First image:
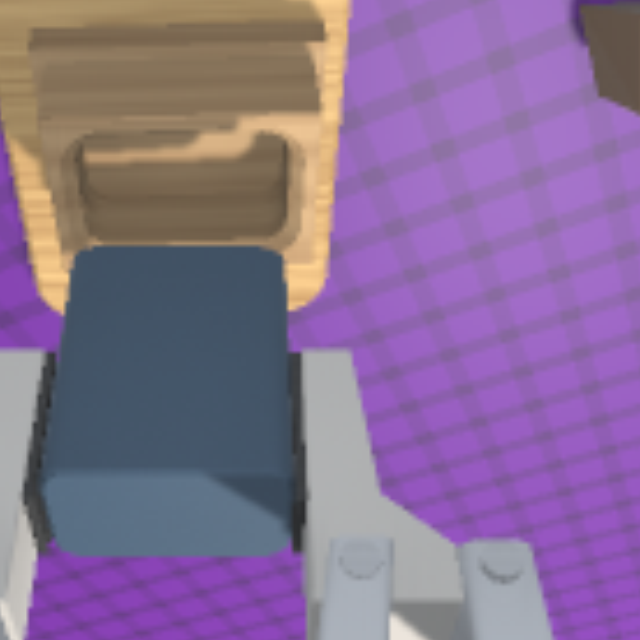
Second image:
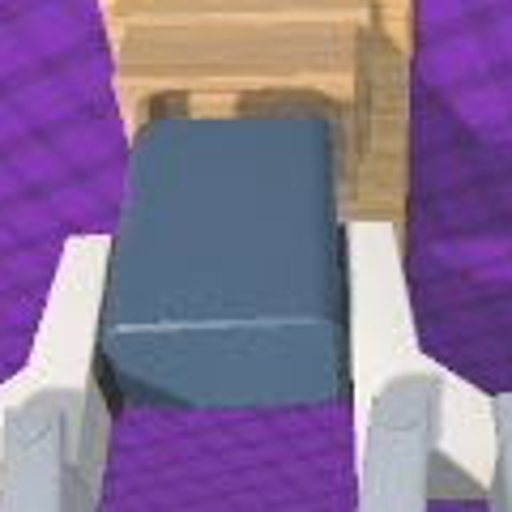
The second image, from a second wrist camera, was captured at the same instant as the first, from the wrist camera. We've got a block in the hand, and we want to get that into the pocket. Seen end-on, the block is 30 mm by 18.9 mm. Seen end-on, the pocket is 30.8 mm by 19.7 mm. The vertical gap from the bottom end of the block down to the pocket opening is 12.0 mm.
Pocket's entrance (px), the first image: (185, 198)
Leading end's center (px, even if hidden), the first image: (180, 293)
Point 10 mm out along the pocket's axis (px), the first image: (186, 244)
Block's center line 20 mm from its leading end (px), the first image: (175, 398)
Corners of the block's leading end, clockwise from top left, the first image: (74, 247), (281, 247), (278, 335), (88, 335)
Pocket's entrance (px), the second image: (242, 144)
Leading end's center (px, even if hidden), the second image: (237, 161)
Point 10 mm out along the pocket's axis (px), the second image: (236, 186)
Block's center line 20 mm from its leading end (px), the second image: (231, 258)
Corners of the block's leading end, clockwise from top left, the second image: (134, 122), (327, 111), (332, 196), (155, 205)
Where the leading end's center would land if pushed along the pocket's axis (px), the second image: (243, 110)
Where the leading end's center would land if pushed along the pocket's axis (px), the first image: (179, 238)
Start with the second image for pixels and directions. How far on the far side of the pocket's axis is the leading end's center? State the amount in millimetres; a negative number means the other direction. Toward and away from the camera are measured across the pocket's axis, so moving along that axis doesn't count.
-7.6
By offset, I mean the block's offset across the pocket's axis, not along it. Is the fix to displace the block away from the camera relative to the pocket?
Yes
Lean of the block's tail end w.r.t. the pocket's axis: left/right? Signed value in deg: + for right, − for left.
3
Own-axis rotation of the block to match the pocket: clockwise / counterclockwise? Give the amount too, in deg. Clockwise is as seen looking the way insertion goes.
0°
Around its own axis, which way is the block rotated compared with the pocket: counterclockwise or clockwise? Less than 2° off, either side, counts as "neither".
neither
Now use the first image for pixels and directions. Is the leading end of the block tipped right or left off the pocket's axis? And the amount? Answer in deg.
3° right
